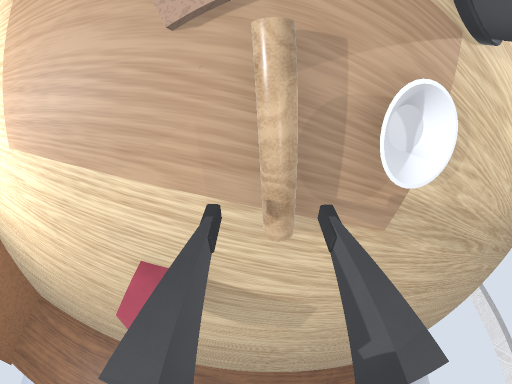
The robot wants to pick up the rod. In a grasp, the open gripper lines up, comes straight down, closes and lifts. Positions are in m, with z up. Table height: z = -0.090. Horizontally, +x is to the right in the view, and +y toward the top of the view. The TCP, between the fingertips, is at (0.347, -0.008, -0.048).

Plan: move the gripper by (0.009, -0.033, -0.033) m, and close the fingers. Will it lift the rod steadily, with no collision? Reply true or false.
true

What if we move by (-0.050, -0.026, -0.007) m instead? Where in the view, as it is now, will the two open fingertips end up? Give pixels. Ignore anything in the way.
(164, 231) and (243, 235)

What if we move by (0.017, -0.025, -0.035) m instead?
(251, 211) and (322, 210)

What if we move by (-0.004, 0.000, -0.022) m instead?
(219, 193) and (305, 194)

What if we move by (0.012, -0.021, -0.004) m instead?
(242, 232) and (328, 231)
